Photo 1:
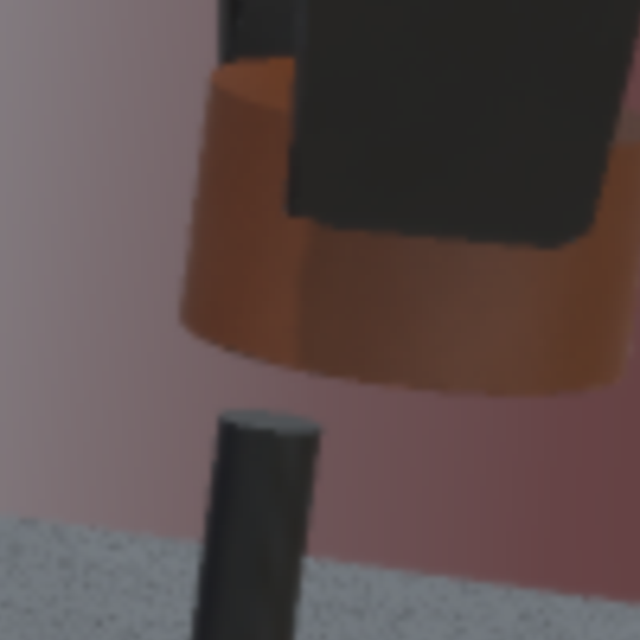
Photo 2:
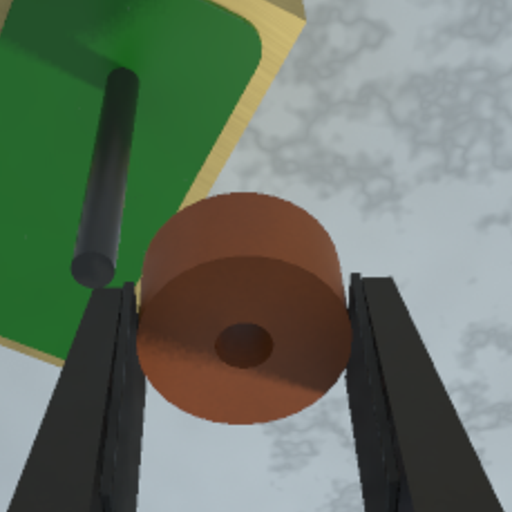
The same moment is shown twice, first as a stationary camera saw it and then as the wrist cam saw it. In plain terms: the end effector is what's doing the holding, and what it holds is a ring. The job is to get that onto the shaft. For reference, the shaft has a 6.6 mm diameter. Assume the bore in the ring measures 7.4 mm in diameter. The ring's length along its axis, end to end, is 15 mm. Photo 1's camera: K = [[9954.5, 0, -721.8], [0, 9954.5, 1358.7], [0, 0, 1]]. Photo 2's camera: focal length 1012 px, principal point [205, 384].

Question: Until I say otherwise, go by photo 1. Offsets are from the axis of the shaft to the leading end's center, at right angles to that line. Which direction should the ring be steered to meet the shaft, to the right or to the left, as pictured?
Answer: It should be steered to the left.
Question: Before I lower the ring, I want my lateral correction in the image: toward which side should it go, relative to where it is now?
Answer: The left.
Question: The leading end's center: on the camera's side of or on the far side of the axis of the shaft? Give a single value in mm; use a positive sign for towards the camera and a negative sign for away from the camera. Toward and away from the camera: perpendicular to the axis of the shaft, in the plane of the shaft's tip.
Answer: 21
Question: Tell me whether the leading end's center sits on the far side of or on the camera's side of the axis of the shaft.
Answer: Camera's side
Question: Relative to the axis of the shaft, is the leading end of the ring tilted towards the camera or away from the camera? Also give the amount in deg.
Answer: Away, 1 degree
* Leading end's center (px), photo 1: [401, 347]
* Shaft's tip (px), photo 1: [270, 420]
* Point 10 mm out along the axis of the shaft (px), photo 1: [291, 263]
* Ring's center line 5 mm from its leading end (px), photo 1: [412, 266]
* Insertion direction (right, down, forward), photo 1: [-0.10, 0.96, 0.28]
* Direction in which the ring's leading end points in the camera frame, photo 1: [-0.10, 0.95, 0.29]
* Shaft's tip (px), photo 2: [92, 270]
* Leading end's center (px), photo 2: [240, 278]
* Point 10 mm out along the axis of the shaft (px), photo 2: [86, 310]
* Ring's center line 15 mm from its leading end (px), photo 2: [244, 346]
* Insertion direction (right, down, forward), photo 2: [0.01, -0.65, 0.76]
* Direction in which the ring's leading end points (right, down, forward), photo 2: [0.00, -0.65, 0.76]
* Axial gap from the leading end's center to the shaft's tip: 9 mm
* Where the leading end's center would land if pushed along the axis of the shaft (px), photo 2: [239, 241]
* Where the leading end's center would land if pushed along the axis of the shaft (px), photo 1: [381, 495]
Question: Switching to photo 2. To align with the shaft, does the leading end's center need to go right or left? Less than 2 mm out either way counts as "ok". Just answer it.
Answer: Left
